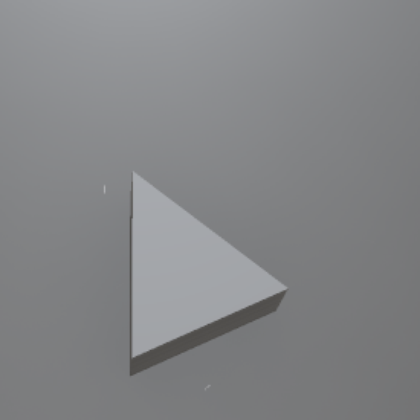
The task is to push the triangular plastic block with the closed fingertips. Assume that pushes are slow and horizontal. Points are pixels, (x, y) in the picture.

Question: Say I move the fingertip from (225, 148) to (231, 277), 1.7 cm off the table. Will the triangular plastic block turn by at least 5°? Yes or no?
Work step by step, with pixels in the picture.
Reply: In the picture, it goes mostly down.
The center of mass is at (181, 281). Projected to the push's height, it's at (182, 277).
The push's line passes right of the center of mass.
Pushing down, right of the center of mass, turns it clockwise.
Answer: Yes
